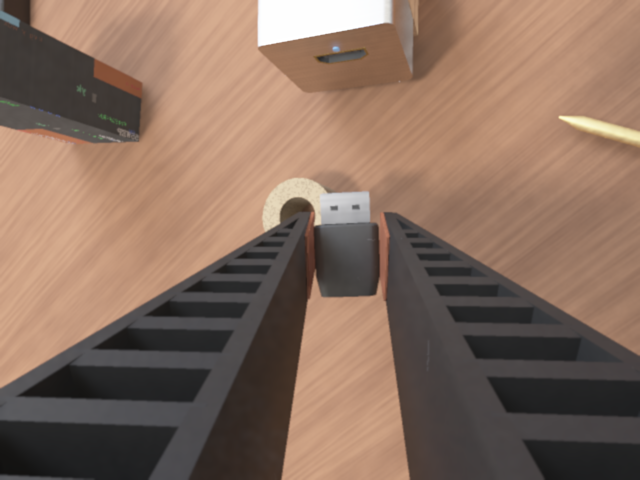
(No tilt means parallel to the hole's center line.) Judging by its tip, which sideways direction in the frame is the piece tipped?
Left
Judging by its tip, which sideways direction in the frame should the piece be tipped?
Right
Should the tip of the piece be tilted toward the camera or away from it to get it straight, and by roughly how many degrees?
Away from the camera, 6°
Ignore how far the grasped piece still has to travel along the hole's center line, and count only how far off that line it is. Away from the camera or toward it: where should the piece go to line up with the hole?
Away from it
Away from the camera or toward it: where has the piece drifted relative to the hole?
Toward it
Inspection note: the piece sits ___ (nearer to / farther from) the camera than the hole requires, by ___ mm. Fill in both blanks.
Nearer to, 3.5 mm
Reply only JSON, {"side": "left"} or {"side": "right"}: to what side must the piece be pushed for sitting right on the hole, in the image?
{"side": "left"}
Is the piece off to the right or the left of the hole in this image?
The right
